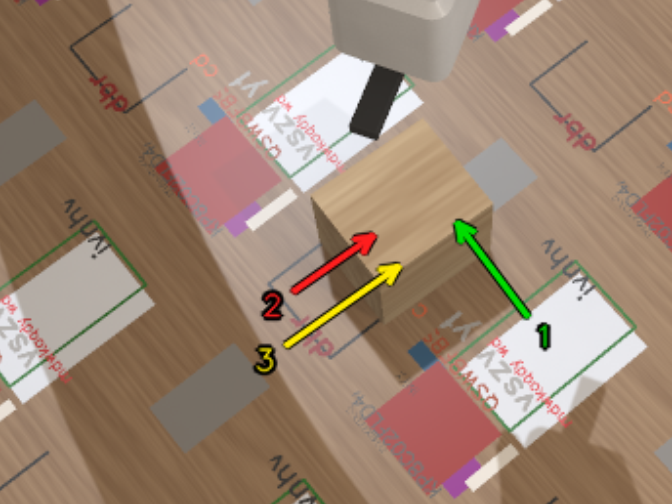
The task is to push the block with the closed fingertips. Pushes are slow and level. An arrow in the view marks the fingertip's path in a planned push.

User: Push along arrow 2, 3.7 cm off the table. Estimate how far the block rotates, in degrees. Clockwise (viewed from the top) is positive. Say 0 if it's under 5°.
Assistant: 0
